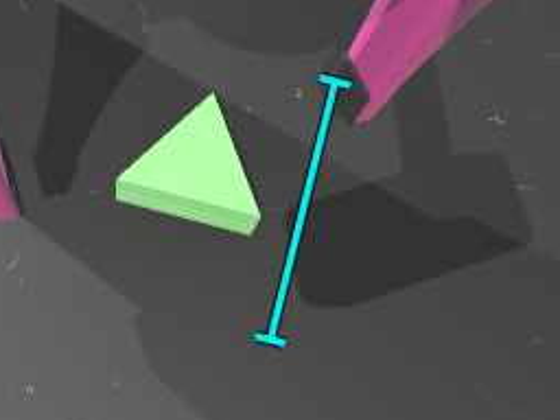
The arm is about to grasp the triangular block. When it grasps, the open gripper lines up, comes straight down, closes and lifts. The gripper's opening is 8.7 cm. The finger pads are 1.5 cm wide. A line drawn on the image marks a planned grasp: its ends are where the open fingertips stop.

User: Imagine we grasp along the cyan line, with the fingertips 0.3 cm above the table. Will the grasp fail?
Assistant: Yes
